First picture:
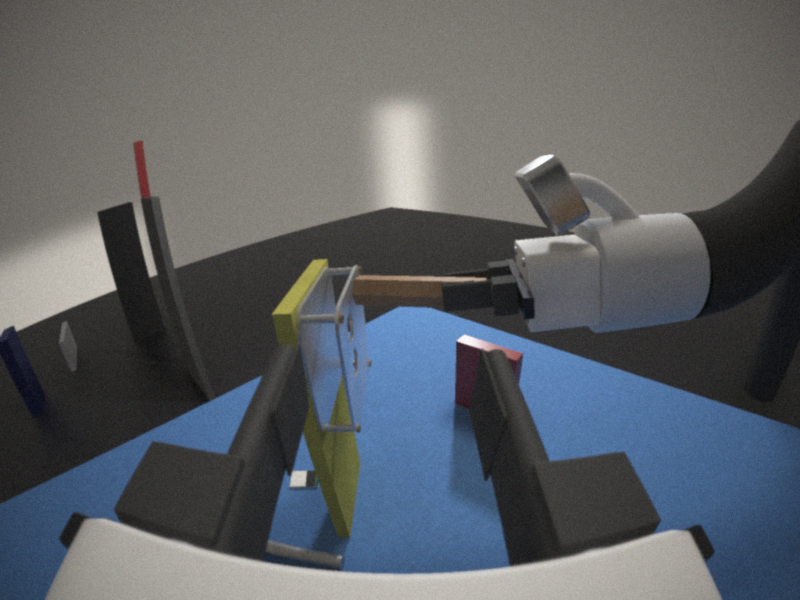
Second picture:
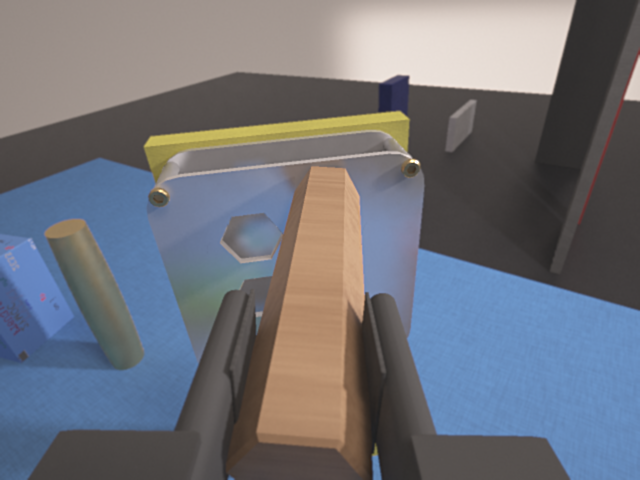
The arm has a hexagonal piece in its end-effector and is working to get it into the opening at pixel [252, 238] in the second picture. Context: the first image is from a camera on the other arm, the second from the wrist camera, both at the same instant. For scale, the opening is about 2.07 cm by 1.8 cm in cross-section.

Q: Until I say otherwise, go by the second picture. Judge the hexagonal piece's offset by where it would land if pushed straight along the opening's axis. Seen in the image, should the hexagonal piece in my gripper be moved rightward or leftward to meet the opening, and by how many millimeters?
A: Leftward, 26.4 mm
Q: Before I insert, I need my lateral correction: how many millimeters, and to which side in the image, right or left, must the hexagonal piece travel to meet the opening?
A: 26.4 mm, left
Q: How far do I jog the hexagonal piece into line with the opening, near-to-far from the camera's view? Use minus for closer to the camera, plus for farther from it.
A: +14.0 mm
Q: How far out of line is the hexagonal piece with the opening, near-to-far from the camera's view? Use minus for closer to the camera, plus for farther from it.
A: -14.0 mm
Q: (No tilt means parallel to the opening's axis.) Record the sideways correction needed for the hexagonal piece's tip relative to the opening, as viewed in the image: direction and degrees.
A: Left, 12°
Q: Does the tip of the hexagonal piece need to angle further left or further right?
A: Further left
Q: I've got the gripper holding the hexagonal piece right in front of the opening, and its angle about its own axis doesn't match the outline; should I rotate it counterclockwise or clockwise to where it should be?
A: Rotate it 6° counterclockwise.
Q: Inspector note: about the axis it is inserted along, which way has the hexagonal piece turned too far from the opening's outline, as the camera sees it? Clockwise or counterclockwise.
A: clockwise
